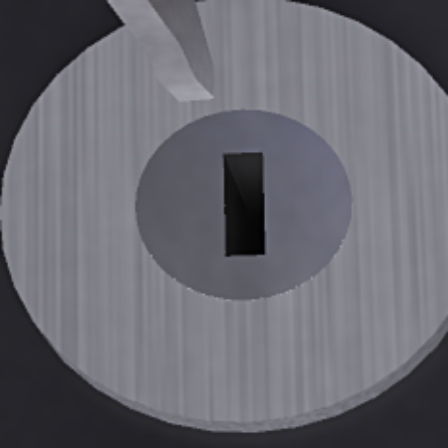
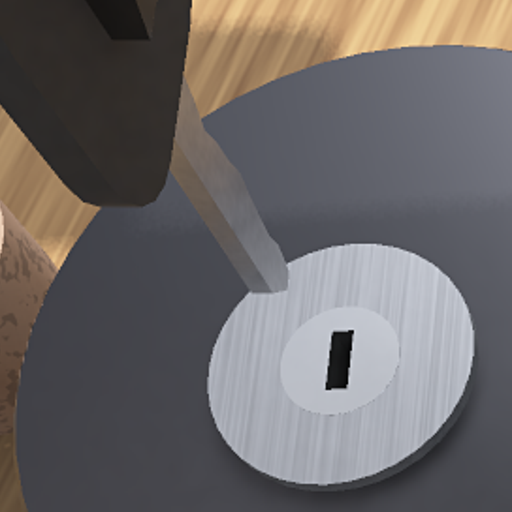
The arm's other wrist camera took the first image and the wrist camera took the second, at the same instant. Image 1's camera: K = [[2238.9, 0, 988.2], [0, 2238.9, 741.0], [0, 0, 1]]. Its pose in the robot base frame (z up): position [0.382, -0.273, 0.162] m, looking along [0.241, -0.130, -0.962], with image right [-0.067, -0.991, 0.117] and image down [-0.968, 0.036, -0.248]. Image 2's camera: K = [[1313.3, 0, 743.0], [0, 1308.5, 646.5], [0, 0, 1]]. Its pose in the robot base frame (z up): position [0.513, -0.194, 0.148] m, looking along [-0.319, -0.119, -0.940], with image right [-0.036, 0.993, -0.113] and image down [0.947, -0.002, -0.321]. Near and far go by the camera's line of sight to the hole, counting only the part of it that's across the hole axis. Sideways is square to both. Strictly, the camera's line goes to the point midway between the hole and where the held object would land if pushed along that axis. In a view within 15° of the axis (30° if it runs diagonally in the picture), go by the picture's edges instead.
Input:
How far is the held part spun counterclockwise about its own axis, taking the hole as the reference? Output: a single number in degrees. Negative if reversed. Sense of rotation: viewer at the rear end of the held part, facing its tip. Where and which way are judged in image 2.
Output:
0.0
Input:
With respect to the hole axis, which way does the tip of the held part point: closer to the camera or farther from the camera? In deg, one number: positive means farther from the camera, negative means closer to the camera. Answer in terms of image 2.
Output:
6.0
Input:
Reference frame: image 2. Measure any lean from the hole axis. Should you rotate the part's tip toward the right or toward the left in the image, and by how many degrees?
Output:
Toward the right, 3.6°
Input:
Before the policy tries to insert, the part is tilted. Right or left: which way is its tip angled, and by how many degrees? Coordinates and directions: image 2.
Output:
Left, 3.6 degrees
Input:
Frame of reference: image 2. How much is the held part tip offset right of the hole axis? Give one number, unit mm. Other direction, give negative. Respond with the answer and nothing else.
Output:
-0.1
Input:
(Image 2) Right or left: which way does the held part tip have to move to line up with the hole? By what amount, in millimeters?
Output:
right, 0.1 mm
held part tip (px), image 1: (196, 84)
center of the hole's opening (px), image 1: (244, 204)
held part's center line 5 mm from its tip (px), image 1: (162, 28)
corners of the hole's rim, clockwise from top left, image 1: (223, 153), (263, 152), (265, 255), (225, 256)
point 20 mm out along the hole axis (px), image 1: (162, 10)
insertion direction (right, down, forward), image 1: [-0.12, 0.25, 0.96]
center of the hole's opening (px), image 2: (339, 360)
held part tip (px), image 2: (278, 281)
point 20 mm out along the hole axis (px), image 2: (243, 234)
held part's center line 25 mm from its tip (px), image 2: (157, 86)
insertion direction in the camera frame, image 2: [0.11, 0.32, 0.94]
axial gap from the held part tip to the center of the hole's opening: 13.2 mm
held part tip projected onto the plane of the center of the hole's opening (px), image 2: (338, 359)
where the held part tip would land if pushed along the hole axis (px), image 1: (247, 205)
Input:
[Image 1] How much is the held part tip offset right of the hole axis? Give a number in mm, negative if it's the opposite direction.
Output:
0.1
